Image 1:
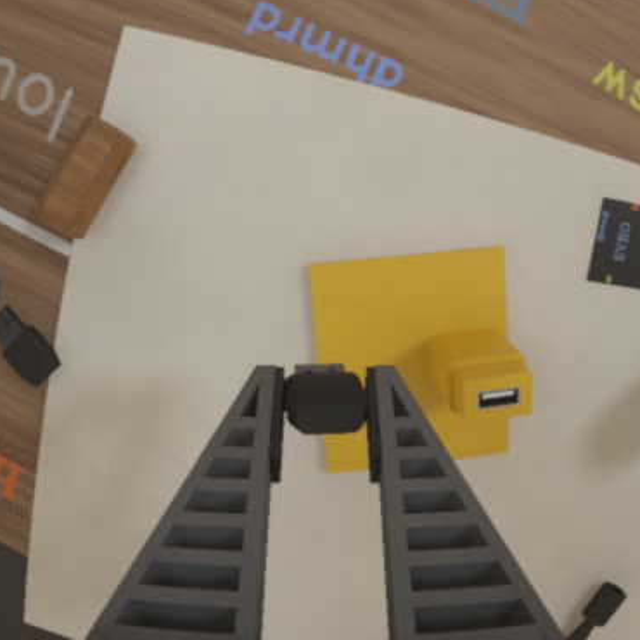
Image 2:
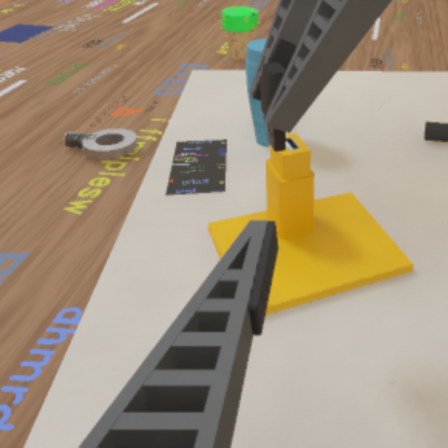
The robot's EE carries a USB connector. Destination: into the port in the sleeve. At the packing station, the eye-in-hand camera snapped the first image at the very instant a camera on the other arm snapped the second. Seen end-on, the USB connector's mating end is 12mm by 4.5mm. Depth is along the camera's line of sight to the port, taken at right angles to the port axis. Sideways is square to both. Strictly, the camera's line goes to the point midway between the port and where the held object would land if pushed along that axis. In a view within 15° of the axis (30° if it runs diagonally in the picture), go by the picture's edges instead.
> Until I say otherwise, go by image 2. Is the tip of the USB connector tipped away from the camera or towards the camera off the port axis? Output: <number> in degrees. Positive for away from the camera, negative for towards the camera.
-3.2
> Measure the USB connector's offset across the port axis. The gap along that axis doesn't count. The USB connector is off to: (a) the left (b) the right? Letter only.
a
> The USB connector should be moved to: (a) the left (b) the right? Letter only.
b
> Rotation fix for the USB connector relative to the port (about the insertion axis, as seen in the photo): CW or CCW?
CCW
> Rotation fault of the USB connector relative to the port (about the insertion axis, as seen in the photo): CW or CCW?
CW
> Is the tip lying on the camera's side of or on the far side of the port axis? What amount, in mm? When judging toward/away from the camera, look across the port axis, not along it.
Camera's side, 57 mm
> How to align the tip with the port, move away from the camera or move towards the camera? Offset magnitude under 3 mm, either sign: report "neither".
Away
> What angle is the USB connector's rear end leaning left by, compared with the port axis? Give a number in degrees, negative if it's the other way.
1.5
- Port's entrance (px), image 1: [498, 398]
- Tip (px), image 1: [318, 372]
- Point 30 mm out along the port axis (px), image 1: [528, 438]
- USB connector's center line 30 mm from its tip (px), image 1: [329, 418]
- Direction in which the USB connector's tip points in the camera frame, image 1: [-0.08, -0.07, 0.99]
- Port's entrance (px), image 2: [290, 143]
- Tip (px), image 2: [276, 145]
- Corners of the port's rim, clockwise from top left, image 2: [281, 139], [290, 137], [299, 148], [289, 150]
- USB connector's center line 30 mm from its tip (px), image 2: [274, 69]
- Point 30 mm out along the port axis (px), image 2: [290, 86]
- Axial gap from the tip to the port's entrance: 28 mm
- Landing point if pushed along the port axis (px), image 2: [276, 209]
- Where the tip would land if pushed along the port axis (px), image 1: [317, 340]
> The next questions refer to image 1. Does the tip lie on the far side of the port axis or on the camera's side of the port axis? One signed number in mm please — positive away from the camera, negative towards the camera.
-40
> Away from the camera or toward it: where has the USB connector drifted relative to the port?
Toward it
